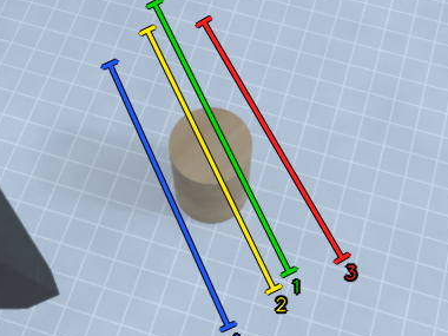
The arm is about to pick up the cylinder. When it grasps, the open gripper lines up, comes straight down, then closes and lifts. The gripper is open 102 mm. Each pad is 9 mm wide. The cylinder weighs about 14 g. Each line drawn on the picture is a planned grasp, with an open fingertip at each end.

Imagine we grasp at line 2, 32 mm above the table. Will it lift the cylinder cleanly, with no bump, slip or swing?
Yes.
